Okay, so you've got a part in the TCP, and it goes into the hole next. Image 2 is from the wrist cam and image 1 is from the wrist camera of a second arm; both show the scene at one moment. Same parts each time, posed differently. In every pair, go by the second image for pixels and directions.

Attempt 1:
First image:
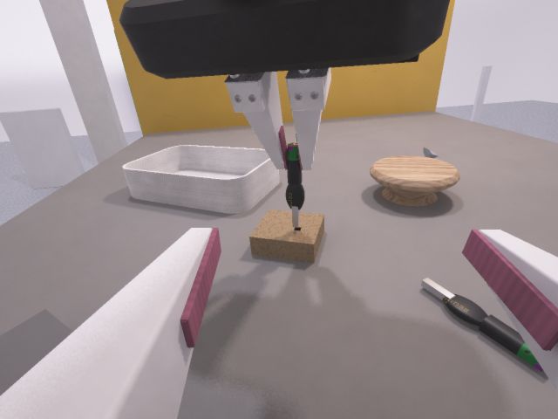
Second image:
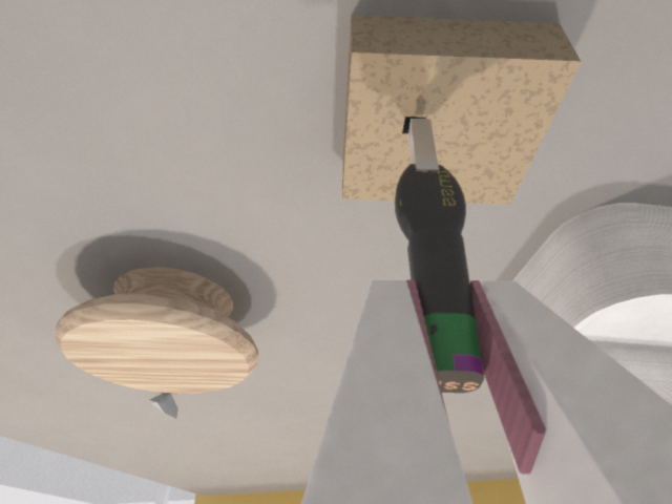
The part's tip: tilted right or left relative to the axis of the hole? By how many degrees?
right, 1°
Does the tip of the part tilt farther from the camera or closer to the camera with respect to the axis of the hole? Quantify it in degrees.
farther, 3°
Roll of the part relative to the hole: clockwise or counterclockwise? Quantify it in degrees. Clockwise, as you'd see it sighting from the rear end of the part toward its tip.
counterclockwise, 2°
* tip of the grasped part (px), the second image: [419, 126]
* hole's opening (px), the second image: [414, 125]
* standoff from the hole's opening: 4.5 mm

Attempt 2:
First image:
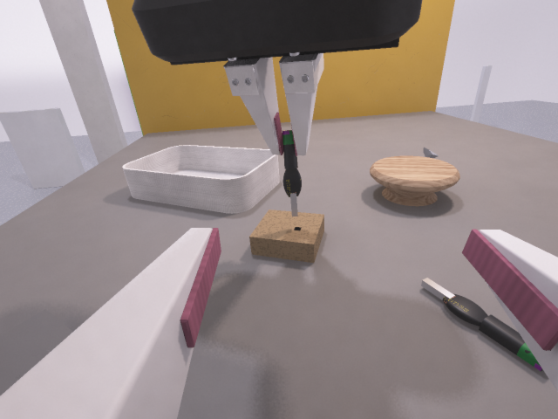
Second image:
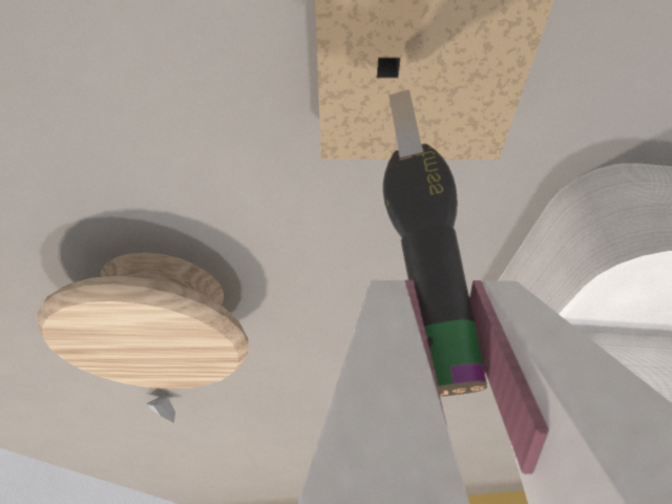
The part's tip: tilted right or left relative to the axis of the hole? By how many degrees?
left, 2°
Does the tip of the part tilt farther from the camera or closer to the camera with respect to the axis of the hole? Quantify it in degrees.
closer, 9°
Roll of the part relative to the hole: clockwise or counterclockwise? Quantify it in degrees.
counterclockwise, 17°
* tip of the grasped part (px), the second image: [400, 99]
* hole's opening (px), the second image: [388, 67]
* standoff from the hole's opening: 10.9 mm

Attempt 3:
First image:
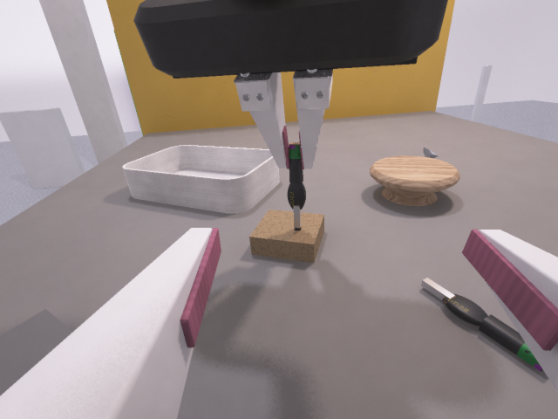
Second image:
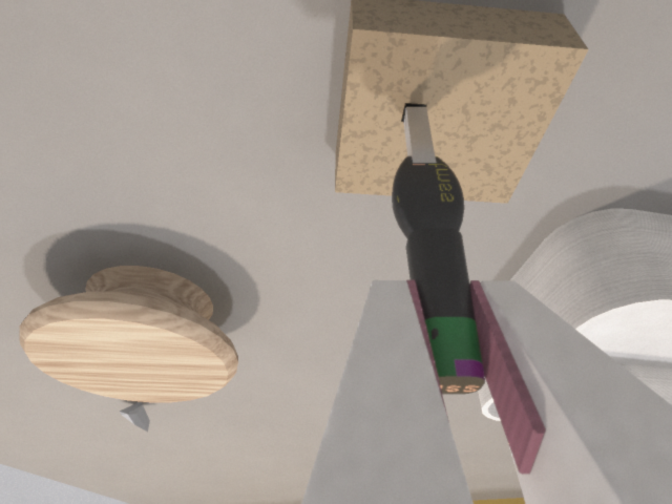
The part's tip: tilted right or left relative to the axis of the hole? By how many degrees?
right, 1°
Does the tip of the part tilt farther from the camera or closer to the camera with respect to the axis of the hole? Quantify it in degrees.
closer, 3°
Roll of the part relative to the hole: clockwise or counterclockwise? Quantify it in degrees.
counterclockwise, 5°
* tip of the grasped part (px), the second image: [414, 114]
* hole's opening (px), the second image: [413, 113]
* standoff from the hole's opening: 2.7 mm

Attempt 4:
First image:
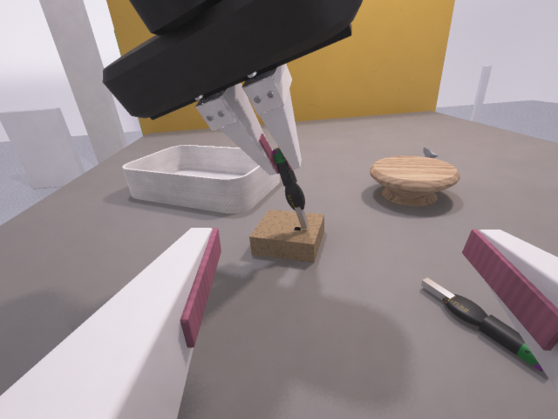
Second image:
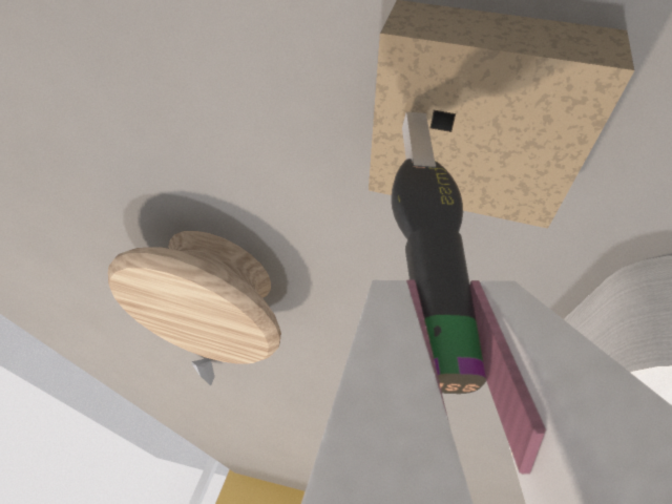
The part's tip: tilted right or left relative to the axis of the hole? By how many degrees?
left, 16°
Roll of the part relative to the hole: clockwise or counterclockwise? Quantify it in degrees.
clockwise, 6°
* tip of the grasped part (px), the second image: [413, 120]
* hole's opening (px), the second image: [442, 121]
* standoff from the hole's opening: 2.6 mm

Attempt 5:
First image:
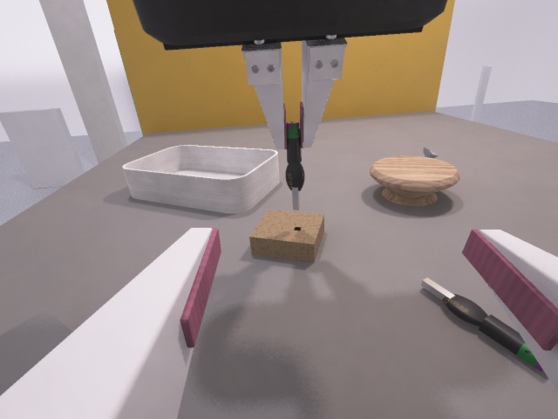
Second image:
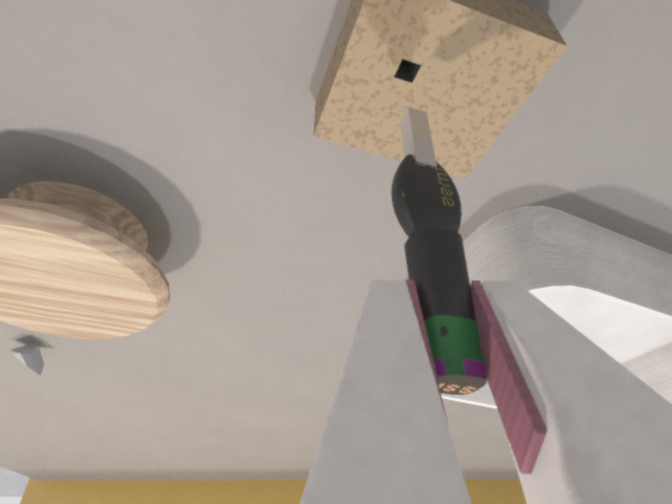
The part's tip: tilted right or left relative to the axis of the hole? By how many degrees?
0°
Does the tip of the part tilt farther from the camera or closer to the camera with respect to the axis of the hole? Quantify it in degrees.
closer, 1°
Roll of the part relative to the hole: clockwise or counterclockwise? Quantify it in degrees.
counterclockwise, 2°
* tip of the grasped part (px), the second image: [413, 116]
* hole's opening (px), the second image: [407, 71]
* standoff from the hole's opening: 17.0 mm

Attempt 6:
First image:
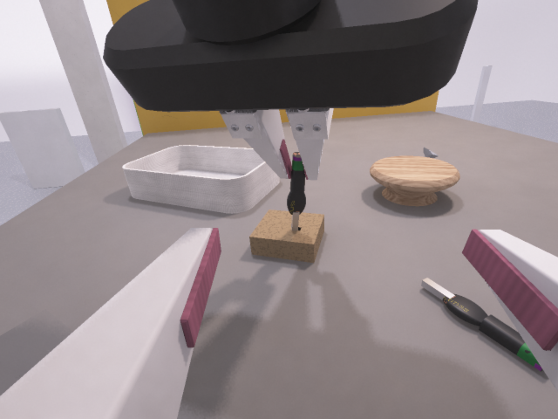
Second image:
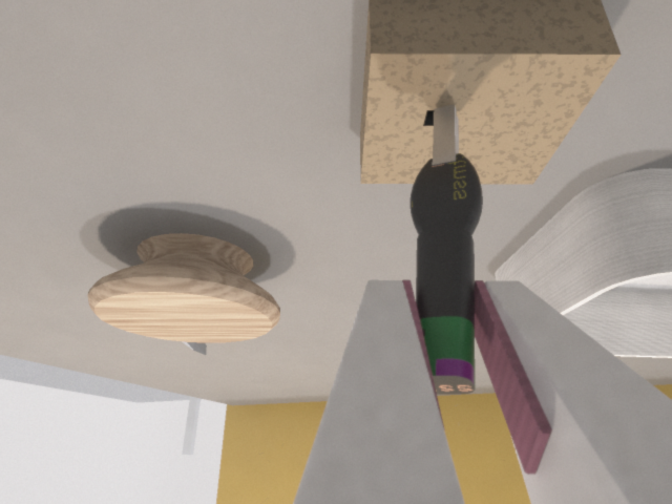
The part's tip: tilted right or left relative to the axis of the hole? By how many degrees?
right, 5°
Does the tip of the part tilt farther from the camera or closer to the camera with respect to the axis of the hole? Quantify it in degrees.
farther, 11°
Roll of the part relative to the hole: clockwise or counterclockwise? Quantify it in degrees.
counterclockwise, 23°
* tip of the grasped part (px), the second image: [446, 114]
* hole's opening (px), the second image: [436, 118]
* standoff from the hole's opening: 1.3 mm
